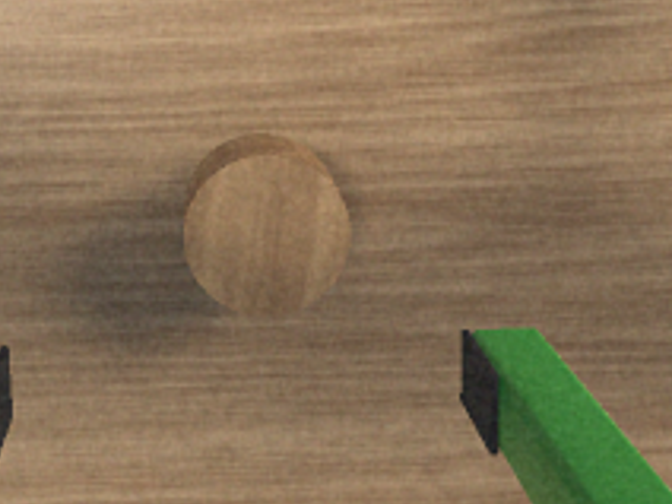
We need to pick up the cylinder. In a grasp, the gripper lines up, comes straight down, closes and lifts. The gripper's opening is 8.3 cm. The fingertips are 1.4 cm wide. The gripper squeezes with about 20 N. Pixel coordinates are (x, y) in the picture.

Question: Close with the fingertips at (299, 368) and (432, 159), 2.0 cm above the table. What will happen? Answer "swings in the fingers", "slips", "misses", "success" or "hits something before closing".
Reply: misses
